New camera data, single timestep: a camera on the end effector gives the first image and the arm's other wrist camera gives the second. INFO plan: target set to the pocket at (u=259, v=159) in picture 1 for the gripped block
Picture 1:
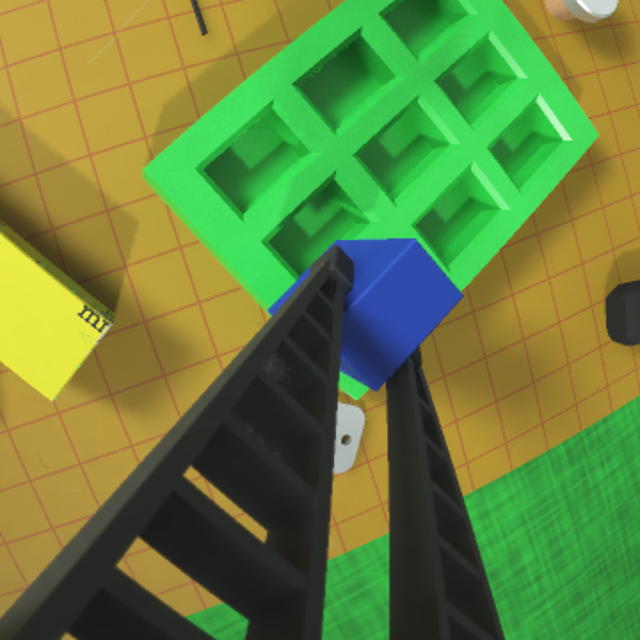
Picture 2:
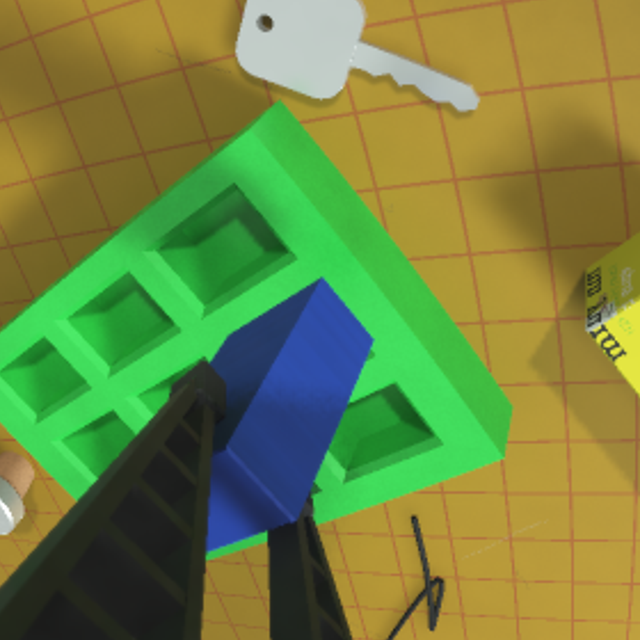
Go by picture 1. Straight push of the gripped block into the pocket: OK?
Not yet. Move the gripped block 13.9 mm left and 40.6 mm up in the image. Then slide it straight in.
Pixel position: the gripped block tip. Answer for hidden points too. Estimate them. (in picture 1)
[321, 296]
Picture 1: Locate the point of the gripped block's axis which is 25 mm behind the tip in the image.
[351, 303]
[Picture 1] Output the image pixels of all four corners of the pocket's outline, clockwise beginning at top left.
[203, 168], [273, 107], [313, 151], [244, 214]
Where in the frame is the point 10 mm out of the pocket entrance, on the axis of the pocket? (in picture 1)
[266, 155]
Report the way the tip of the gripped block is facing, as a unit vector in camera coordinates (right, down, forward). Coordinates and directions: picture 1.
[-0.27, -0.03, 0.96]
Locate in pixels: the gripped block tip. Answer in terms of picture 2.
[299, 335]
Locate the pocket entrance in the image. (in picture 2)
[366, 434]
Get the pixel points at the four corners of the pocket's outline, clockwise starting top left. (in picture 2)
[302, 428], [391, 387], [433, 441], [344, 476]
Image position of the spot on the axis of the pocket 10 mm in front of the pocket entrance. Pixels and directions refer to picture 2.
[356, 460]
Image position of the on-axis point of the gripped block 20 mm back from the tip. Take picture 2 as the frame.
[268, 392]
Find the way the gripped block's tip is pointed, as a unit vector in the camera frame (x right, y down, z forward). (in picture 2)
[0.42, -0.59, 0.69]
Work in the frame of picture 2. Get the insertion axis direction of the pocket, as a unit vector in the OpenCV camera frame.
[0.42, -0.59, 0.69]
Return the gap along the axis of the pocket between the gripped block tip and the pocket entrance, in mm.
19.9
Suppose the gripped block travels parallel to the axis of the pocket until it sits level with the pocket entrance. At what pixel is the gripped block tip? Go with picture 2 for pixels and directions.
[325, 288]
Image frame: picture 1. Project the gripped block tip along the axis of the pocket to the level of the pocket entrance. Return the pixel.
[303, 291]
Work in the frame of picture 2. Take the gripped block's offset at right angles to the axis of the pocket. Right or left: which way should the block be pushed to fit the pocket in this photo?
It should be pushed to the right.
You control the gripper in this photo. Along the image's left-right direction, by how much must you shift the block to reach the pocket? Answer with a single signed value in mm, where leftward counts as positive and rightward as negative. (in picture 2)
-23.5 mm
